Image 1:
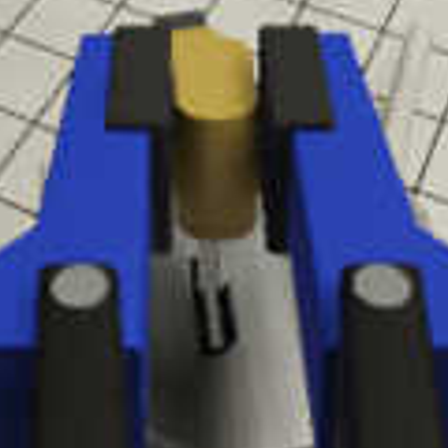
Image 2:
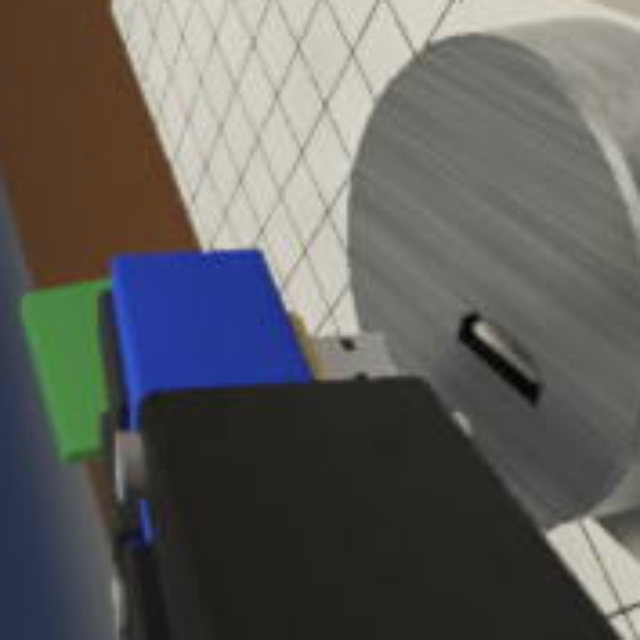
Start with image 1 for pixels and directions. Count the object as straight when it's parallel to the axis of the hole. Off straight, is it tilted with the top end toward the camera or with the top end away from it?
Top away
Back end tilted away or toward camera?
away
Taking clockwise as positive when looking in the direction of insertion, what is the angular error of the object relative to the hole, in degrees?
5°
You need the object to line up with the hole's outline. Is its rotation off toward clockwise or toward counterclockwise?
It's off toward clockwise.
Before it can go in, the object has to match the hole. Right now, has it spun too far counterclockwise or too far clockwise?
clockwise
